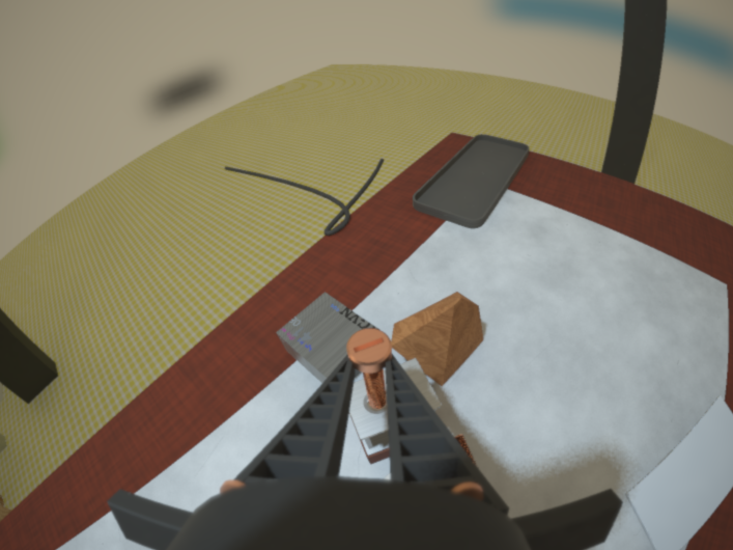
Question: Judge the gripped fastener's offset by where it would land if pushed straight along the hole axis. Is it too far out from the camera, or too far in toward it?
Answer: Too far in toward the camera, 1.3 mm.
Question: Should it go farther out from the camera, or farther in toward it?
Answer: Farther out from the camera, 1.3 mm.
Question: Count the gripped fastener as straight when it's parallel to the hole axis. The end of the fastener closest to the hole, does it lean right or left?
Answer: It leans left.
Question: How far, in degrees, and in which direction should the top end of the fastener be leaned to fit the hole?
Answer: 2° to the left
